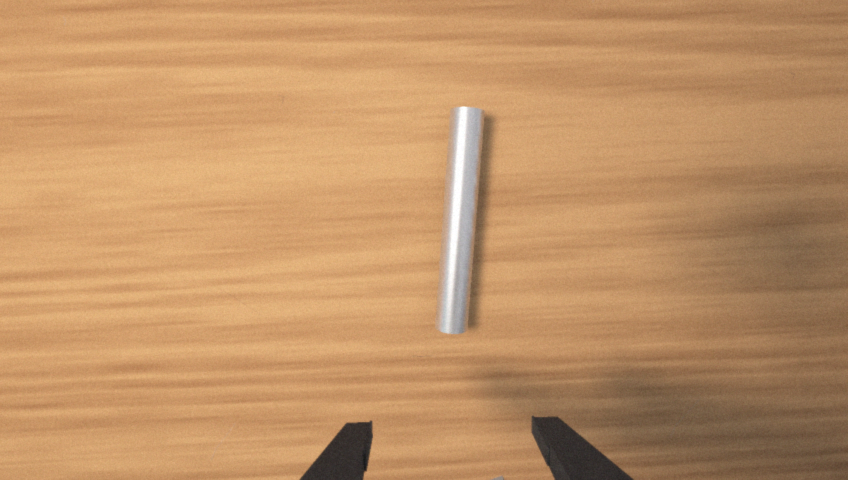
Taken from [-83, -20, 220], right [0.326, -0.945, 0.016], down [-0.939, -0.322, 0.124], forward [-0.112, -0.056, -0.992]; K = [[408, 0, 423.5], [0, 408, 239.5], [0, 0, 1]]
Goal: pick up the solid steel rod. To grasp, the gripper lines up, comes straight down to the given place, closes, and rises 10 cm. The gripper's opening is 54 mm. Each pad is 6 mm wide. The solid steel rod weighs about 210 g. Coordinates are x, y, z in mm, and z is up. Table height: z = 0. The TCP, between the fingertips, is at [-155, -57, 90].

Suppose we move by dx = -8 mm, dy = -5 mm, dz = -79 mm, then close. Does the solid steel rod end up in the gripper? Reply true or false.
false

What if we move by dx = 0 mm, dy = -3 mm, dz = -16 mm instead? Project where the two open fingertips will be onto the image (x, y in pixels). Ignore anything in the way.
[383, 406] and [526, 402]

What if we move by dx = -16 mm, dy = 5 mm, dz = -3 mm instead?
[344, 458] and [498, 454]

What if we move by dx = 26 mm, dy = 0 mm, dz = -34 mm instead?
[401, 324] and [531, 320]
